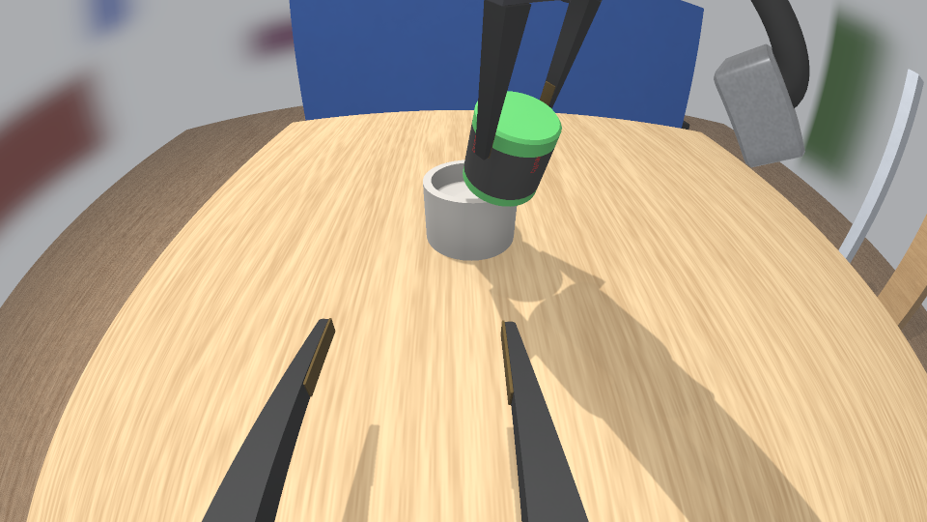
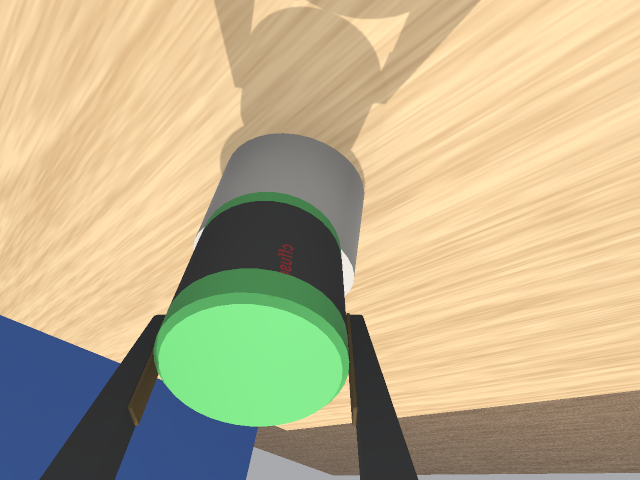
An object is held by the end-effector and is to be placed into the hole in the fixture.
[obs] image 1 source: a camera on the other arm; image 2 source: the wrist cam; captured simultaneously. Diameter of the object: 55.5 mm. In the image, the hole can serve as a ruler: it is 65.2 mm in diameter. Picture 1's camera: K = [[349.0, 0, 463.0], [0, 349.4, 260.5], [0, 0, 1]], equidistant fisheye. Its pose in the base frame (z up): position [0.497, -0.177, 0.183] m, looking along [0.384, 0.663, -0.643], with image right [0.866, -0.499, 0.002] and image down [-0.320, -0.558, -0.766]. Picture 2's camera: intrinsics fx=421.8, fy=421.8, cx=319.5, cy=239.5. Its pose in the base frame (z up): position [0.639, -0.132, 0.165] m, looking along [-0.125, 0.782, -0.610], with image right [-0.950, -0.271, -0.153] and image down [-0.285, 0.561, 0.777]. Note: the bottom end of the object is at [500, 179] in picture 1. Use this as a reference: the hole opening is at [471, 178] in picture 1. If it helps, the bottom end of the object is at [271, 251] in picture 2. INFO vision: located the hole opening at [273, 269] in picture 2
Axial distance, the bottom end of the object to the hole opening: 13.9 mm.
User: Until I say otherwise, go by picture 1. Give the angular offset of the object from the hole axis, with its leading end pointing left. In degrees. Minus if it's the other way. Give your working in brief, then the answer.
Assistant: Leading end at [500, 179]
50 mm back along its center line: [516, 125]
If it were straight, that would be at [503, 113]
The difference has a component of 11.6 px right
At about 1.54 px/mm, that's 11.6 / 1.54 = 7.5 mm
Its tail end leans asin(7.5 / 50) = 9° that way, so its leading end points left
=> 9
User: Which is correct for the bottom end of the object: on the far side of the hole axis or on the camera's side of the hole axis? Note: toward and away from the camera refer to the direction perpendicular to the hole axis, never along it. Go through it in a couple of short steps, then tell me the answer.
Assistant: Picture 1: leading end at [500, 179], hole at [471, 178]
Picture 2: leading end at [271, 251], hole at [273, 269]
Let g be the gap along the axis, d the offset away from picture 1's camera, and s the offset to the right in picture 1
s ≈ 22.4 mm
In picture 1 it looks 0.4 mm out along the axis: 0.89 g + 0.45 d - 0.02 s = 0.4
In picture 2 it looks -2.5 mm across the axis (right is positive): -0.6 d - 0.8 s = -2.5
Solving: g = 13.9 mm, d = -25.7 mm
=> Camera's side
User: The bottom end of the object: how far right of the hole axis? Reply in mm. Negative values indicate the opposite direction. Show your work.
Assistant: Leading end at [500, 179], hole at [471, 178]
Gap along the axis ≈ 13.9 mm
Pushed straight in, it lands at [498, 195]
Its miss has a component of 28.5 px right
Scale that way ≈ 1.28 px/mm
Offset = 28.5 / 1.28 = 22.3 mm
=> 22.3
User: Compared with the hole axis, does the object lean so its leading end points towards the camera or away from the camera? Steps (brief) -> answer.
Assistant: If it were straight, the object would be seen about 64° from end-on
It's seen about 46° from end-on
Its tail end leans 64 - 46 = 18° towards the camera, so its leading end points away from the camera
=> Away
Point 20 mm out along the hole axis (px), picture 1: [471, 156]
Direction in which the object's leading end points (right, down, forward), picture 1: [-0.13, 0.51, 0.85]
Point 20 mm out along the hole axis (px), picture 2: [263, 304]
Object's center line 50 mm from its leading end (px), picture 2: [255, 346]
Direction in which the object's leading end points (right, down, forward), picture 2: [0.00, -0.55, 0.84]
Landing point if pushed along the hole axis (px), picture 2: [279, 225]
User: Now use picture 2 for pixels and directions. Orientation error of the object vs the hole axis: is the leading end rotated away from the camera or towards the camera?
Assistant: Away
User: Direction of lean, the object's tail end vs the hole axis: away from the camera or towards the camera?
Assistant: Towards
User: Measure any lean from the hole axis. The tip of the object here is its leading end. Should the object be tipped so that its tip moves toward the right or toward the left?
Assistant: Its tip should move toward the right.
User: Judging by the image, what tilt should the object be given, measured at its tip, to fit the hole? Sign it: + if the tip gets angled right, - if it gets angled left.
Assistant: 4°
